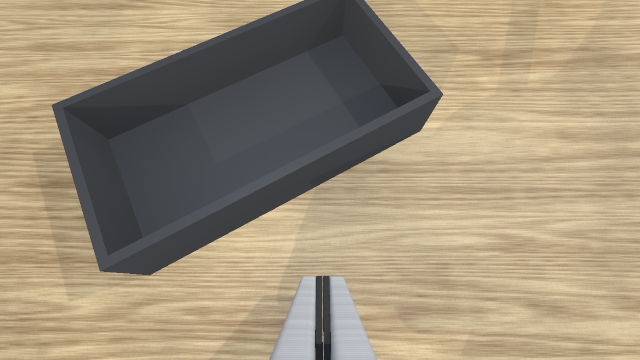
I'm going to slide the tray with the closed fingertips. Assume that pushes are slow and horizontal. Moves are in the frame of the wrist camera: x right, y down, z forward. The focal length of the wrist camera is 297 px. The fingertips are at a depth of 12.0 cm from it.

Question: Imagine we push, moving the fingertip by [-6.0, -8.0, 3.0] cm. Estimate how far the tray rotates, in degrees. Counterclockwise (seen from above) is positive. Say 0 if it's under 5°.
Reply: -40
